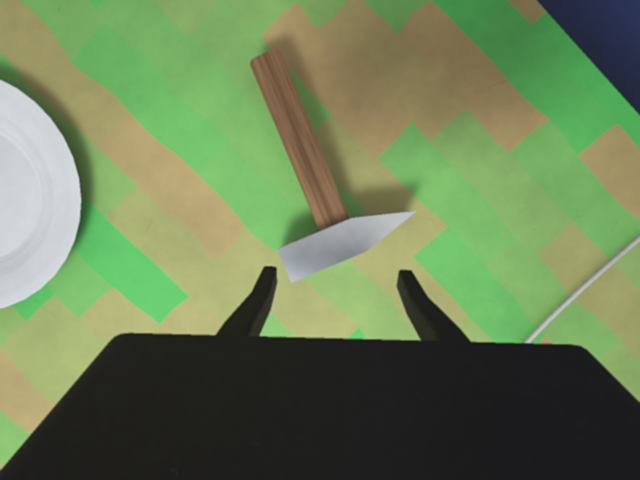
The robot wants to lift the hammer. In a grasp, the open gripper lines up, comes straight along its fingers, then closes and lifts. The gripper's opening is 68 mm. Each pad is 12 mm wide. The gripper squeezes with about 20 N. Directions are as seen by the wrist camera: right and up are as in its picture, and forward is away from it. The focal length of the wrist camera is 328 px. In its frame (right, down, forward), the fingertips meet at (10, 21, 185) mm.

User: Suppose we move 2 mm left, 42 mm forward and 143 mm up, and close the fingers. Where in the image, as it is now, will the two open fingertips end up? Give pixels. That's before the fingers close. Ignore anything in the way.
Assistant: (282, 62) and (380, 64)

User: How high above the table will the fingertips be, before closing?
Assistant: 54 mm

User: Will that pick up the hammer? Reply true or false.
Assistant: false

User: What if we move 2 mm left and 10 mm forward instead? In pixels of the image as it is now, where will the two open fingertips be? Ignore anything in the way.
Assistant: (276, 273) and (389, 276)

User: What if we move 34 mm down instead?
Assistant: (277, 335) and (397, 339)

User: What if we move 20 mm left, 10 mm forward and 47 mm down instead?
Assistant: (245, 352) and (359, 355)

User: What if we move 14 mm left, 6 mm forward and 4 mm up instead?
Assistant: (254, 268) and (370, 271)

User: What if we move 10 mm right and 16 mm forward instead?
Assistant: (297, 272) and (408, 275)

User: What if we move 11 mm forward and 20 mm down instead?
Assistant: (279, 306) and (393, 309)

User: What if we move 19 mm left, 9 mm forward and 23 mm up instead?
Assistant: (246, 235) and (361, 238)

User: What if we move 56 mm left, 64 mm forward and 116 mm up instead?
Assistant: (215, 113) and (304, 115)
